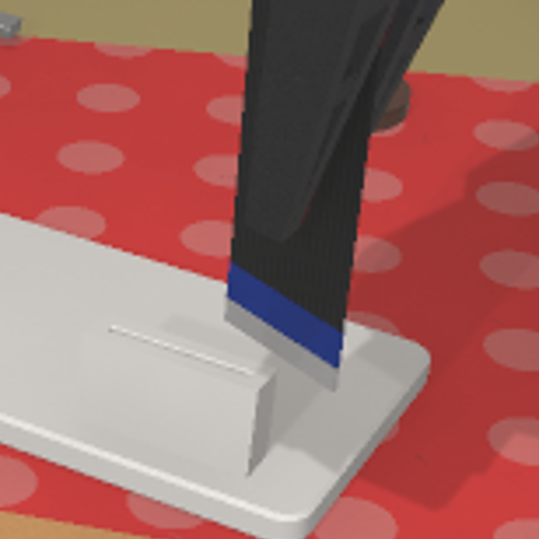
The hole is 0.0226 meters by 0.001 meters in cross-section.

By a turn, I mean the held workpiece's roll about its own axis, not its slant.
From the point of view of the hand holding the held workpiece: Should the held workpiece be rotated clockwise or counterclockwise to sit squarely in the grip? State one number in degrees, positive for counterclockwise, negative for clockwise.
+19.0

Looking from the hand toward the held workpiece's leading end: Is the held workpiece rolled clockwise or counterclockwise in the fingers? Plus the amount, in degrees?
19.0° clockwise

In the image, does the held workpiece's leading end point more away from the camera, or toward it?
Away

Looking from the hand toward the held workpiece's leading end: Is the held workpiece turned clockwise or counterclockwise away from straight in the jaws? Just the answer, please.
Clockwise
